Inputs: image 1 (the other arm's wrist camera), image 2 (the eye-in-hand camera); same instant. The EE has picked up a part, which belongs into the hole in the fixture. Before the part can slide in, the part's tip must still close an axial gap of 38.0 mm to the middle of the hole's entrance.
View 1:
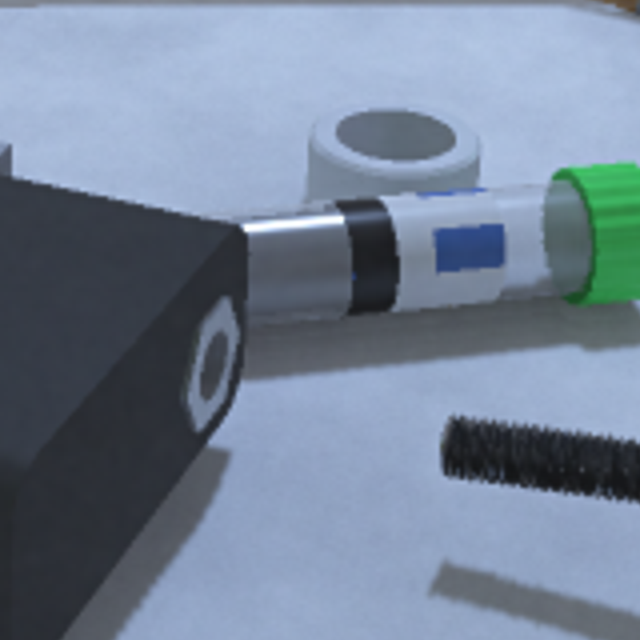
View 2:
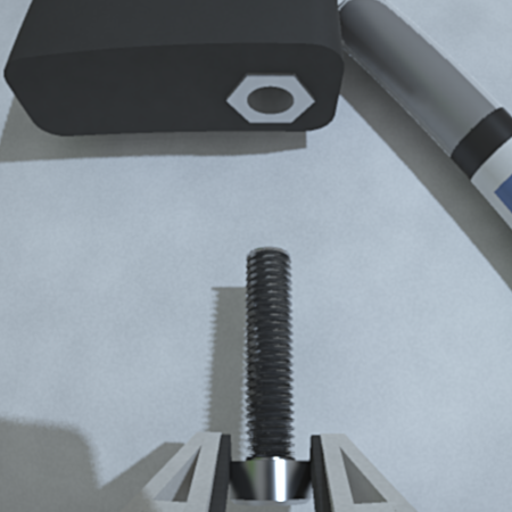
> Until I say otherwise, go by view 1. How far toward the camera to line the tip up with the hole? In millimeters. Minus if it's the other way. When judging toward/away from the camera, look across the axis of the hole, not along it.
+2.4

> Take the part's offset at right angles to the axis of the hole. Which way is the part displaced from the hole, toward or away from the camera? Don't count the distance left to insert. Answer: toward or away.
away

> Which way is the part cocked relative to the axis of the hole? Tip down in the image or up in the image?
Down

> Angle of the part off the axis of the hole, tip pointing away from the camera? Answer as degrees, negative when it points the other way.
+3

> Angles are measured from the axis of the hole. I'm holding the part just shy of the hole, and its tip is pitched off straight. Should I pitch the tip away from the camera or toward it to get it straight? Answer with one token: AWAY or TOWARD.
TOWARD
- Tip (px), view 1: (447, 445)
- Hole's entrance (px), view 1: (213, 365)
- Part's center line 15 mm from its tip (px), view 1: (545, 458)
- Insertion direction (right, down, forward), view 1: [-0.95, -0.20, 0.26]
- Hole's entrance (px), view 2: (270, 100)
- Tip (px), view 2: (268, 255)
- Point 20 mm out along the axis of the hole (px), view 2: (269, 172)
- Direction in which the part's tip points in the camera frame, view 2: [-0.02, -0.90, 0.44]
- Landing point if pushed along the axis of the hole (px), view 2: (270, 111)
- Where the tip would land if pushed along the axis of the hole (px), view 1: (212, 390)

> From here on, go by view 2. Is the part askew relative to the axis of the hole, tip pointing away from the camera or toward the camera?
Away

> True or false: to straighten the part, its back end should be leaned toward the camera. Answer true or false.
false
